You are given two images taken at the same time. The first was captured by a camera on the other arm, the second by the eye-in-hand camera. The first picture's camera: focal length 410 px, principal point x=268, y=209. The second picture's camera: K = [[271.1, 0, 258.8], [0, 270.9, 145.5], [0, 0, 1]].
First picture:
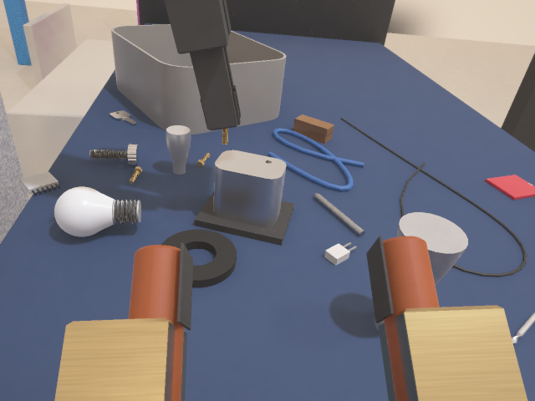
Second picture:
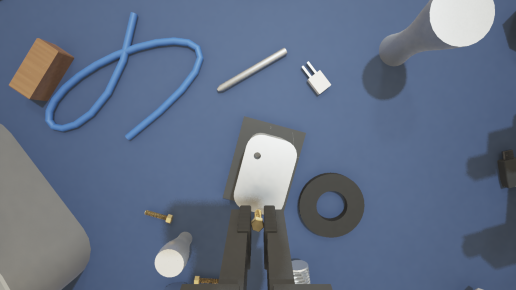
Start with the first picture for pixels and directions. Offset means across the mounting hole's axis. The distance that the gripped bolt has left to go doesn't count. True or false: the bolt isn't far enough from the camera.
True
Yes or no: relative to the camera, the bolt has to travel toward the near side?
No
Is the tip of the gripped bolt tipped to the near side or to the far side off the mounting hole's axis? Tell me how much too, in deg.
Near side, 1°
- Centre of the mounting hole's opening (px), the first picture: x=268, y=161
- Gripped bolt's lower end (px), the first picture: x=224, y=143
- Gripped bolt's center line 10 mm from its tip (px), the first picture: x=225, y=130
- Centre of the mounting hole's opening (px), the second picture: x=257, y=155
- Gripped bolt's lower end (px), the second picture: x=258, y=212
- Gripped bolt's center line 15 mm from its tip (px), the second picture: x=257, y=221
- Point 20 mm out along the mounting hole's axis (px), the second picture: x=257, y=159
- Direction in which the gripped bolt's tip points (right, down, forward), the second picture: [0.01, -0.06, 1.00]
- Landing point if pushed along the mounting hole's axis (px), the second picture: x=258, y=206
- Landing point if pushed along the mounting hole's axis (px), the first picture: x=224, y=158
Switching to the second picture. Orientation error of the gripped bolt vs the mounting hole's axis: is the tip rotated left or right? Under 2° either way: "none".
none
